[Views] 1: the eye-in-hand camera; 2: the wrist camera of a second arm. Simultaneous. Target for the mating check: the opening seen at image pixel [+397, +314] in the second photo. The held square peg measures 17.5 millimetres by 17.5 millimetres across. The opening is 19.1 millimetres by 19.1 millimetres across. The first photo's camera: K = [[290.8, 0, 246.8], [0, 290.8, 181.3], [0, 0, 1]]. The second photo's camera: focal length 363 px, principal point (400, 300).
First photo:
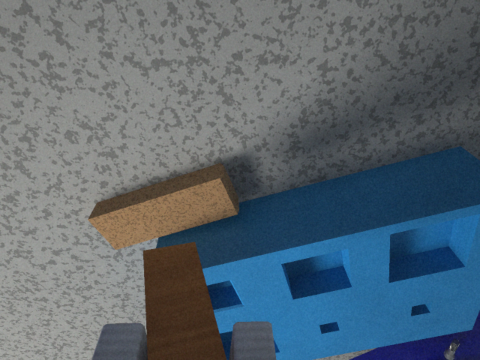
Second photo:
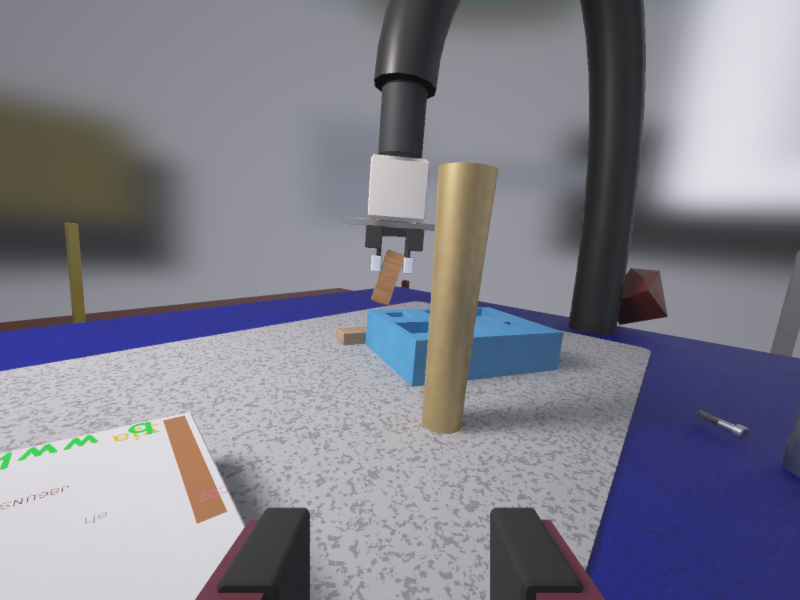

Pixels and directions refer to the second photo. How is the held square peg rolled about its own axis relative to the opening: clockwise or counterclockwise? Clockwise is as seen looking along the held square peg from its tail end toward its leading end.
clockwise
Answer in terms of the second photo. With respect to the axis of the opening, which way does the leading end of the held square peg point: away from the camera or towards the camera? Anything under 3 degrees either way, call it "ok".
towards
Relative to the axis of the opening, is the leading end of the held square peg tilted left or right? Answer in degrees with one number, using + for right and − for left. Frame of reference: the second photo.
-14
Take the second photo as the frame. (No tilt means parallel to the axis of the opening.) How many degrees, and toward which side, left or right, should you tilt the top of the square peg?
14 degrees, left
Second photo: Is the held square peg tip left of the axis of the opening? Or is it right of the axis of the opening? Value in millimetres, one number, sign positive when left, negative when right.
+18
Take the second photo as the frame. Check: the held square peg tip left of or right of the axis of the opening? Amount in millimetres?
18 mm left
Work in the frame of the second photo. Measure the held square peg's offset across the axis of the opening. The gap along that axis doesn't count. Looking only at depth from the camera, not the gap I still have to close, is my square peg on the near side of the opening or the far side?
It's on the far side.
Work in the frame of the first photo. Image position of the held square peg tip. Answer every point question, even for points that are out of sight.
(170, 262)
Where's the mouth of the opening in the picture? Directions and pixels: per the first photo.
(215, 298)
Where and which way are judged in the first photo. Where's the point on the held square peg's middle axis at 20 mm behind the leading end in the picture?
(177, 308)
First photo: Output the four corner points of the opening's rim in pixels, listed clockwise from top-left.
(186, 291), (229, 281), (242, 305), (202, 314)
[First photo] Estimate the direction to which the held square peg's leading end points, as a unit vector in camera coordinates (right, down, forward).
[-0.32, -0.48, 0.81]
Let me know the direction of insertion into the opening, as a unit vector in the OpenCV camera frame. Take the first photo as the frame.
[-0.06, -0.59, 0.81]
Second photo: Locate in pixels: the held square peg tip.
(379, 302)
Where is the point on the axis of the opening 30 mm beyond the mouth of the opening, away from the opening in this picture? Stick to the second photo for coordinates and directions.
(400, 281)
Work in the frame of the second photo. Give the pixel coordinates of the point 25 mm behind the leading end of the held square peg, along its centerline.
(387, 278)
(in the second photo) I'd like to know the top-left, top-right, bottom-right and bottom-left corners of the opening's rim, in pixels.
(383, 311), (402, 311), (411, 316), (392, 316)
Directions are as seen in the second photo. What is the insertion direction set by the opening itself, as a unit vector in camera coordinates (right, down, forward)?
[-0.08, 0.98, 0.18]
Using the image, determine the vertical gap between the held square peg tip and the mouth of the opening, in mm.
4
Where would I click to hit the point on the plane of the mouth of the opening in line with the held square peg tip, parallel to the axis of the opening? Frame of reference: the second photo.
(379, 306)
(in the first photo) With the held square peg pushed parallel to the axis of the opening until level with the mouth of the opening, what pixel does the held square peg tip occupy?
(172, 253)
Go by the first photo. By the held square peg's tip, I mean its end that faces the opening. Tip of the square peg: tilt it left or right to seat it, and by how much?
Right by 14°
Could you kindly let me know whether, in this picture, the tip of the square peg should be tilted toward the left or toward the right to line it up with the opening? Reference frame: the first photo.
The tip should be tilted toward the right.
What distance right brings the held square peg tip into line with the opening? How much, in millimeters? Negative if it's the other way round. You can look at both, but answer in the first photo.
+19
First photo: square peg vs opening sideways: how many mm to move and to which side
19 mm, right
